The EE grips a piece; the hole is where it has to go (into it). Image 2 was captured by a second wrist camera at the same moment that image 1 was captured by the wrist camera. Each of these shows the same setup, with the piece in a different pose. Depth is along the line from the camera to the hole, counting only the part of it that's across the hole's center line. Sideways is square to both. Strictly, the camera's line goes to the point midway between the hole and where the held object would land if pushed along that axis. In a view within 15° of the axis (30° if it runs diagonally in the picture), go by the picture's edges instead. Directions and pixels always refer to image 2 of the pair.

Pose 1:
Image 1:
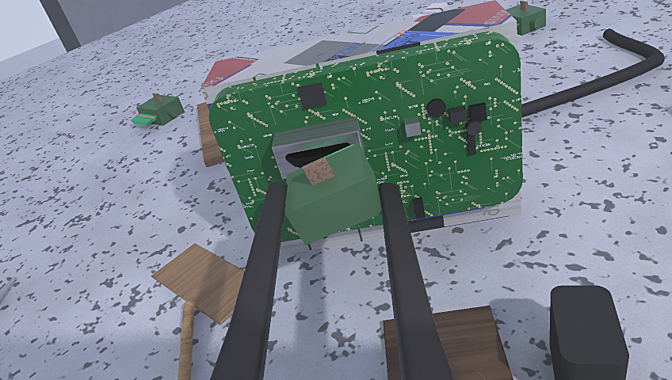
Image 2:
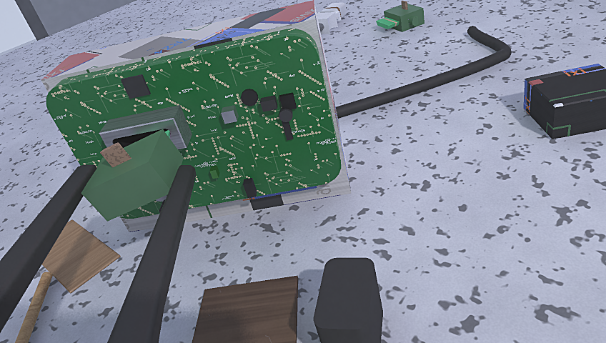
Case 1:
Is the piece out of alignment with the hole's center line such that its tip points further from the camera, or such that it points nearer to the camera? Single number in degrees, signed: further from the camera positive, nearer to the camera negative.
+3.1
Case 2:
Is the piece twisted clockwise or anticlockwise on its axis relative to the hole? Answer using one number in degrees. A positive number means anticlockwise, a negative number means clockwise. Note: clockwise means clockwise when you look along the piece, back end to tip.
+12.8
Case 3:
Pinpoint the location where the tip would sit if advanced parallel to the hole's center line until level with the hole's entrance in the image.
(152, 139)

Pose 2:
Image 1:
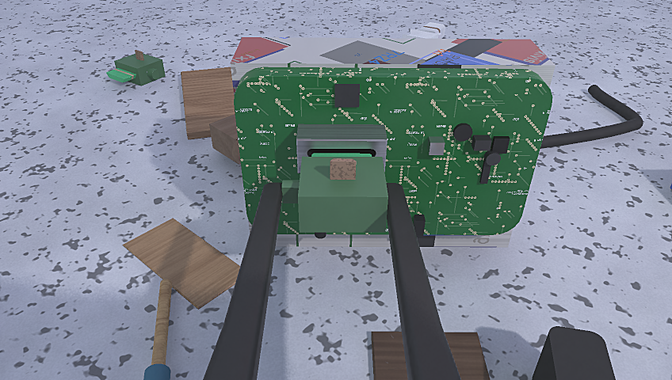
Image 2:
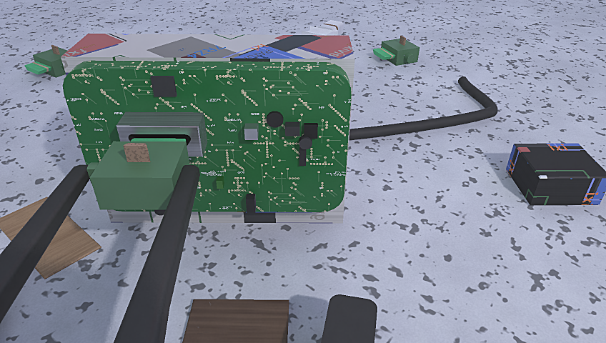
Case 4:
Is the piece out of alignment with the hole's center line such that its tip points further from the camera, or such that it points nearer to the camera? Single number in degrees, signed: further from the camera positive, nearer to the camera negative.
0.0
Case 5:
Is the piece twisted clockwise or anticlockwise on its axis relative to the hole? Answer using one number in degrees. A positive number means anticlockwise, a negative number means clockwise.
0.0
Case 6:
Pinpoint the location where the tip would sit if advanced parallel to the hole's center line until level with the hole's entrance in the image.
(160, 142)

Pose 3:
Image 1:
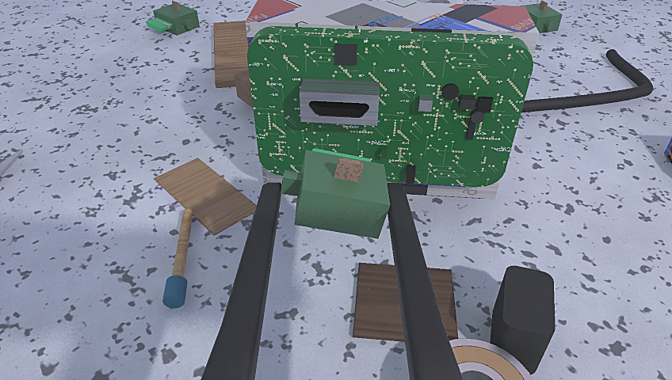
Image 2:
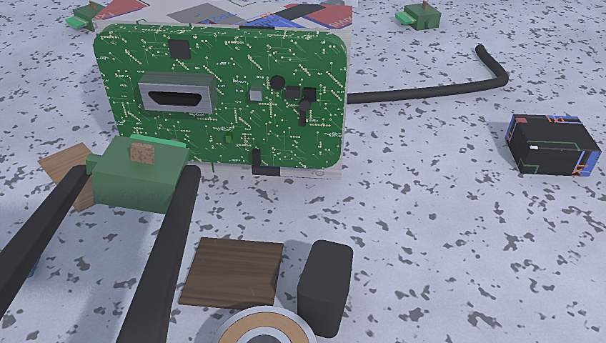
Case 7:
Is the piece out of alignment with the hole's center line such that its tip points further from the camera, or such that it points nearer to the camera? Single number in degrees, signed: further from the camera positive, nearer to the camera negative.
+7.2
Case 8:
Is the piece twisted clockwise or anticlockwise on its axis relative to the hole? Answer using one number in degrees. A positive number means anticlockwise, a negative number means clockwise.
-12.1
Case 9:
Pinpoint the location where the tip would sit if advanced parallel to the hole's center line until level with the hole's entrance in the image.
(182, 99)

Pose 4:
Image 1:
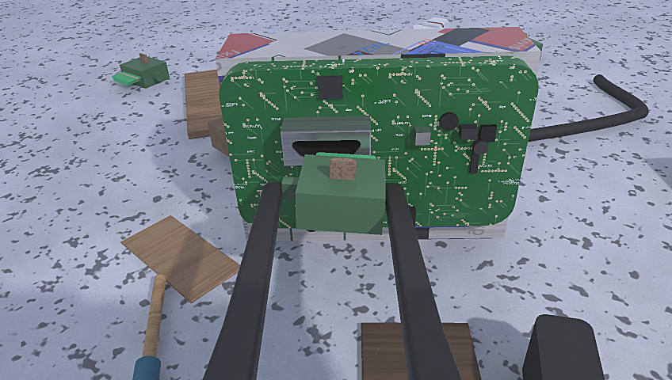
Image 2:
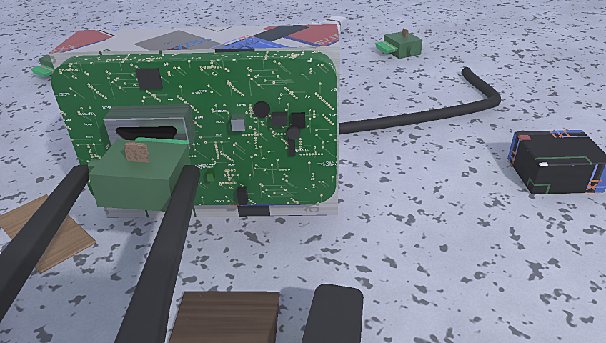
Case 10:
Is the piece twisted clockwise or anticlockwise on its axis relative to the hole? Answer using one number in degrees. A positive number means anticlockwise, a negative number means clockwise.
-3.5
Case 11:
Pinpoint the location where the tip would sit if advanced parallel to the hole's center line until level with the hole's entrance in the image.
(165, 139)
